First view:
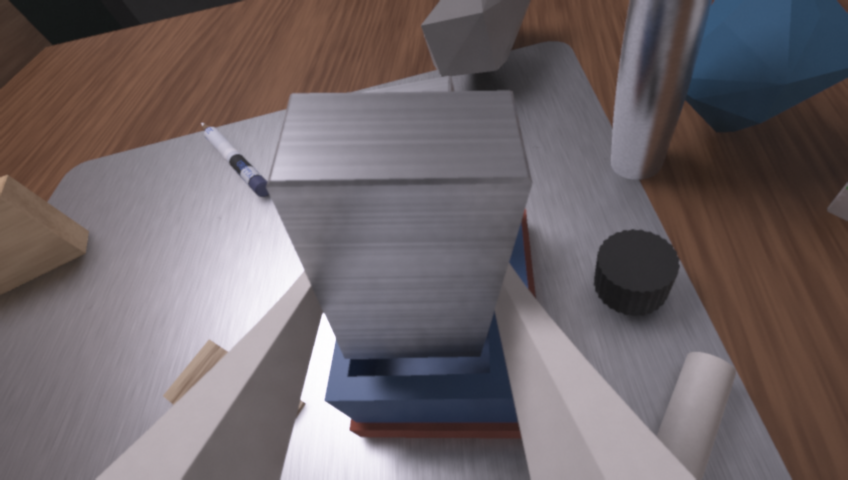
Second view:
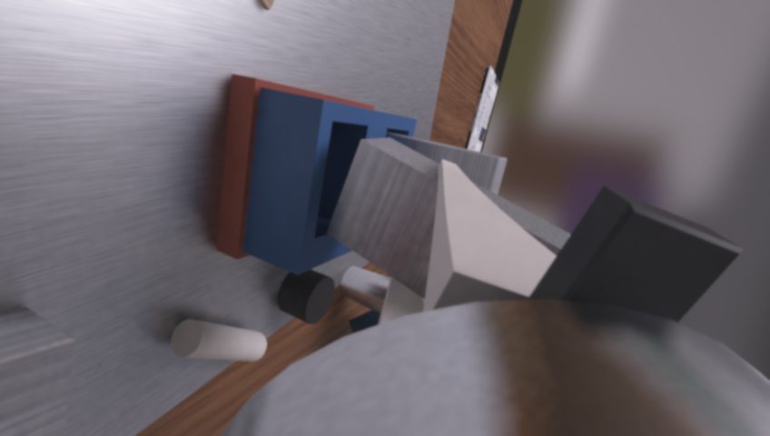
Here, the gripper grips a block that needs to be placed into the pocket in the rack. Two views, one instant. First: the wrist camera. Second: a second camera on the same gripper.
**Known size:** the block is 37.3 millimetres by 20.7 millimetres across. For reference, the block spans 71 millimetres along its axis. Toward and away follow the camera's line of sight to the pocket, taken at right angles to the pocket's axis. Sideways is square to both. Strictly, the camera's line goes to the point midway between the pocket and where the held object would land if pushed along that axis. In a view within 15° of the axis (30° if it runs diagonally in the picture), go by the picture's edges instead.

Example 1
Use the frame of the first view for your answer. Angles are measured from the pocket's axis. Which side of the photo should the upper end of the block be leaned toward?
The left.
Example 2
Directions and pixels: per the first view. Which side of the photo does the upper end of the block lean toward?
The right.
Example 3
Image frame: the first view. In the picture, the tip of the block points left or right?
left
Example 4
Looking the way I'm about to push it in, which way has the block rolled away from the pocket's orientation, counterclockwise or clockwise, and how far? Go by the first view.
Counterclockwise, 4°.
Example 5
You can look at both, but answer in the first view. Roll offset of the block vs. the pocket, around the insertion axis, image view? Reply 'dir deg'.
ccw 4
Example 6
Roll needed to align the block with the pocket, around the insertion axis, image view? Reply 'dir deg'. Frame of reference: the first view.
cw 4
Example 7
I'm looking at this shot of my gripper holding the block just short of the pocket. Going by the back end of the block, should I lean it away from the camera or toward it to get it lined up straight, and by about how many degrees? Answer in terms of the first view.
Away from the camera, 8°
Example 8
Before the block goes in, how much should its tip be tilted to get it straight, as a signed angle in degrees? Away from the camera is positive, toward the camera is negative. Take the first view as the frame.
-8°
